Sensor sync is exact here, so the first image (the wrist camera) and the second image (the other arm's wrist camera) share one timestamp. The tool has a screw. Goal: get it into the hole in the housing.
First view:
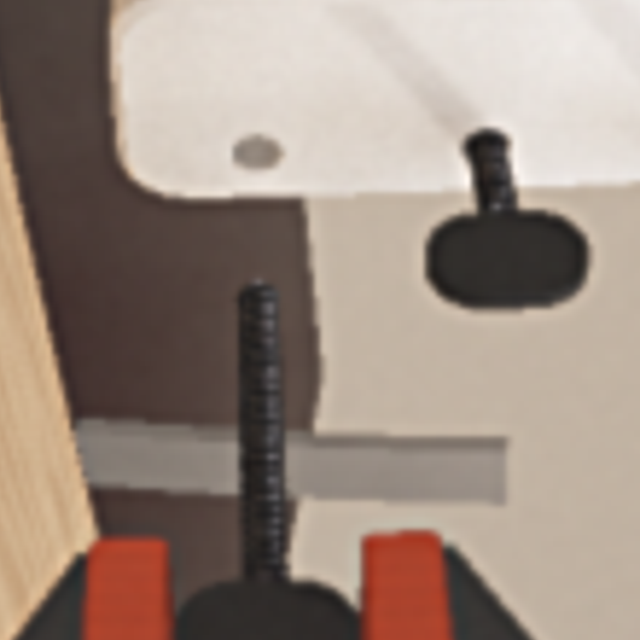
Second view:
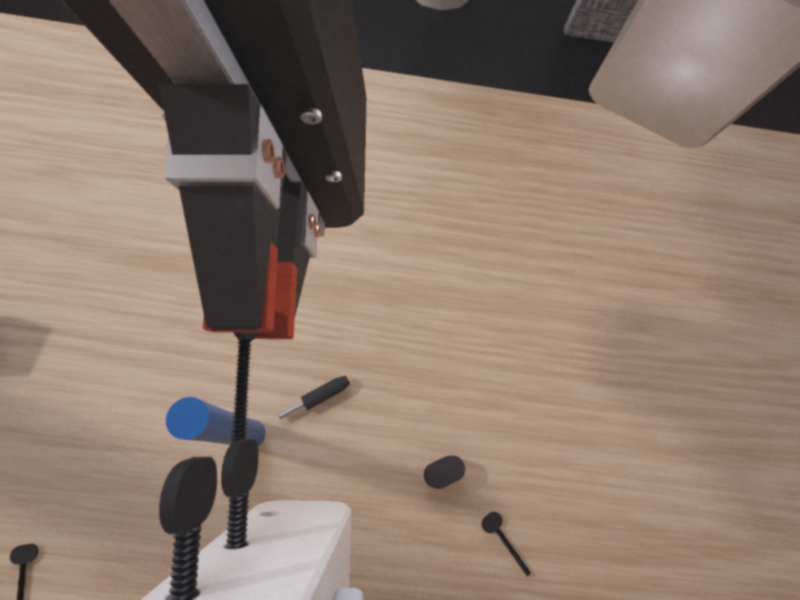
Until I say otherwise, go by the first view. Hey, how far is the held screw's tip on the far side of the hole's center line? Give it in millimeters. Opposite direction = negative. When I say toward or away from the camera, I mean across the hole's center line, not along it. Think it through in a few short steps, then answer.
The first view: tip at (257, 294), hole at (257, 154)
The second view: tip at (236, 470), hole at (269, 513)
Let g be the gap along the axis, d the offset away from the first view's camera, and s the offset to the right in the first view
s ≈ -0.3 mm
In the first view it looks 13.0 mm out along the axis: 0.69 g + 0.73 d = 13.0
In the second view it looks -8.3 mm across the axis (right is positive): -0.96 d - 0.27 s = -8.3
Solving: g = 9.6 mm, d = 8.7 mm
=> 8.7

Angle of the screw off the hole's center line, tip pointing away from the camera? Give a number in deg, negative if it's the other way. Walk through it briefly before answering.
If it were straight, the screw would be seen about 48° from end-on
It's seen about 48° from end-on
Its tail end leans 48 - 48 = 0°
=> 0
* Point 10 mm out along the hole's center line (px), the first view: (259, 231)
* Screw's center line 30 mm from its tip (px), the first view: (265, 565)
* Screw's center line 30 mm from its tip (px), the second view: (244, 347)
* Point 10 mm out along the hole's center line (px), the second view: (271, 469)
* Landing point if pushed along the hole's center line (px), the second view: (234, 512)
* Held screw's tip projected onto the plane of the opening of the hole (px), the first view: (255, 219)
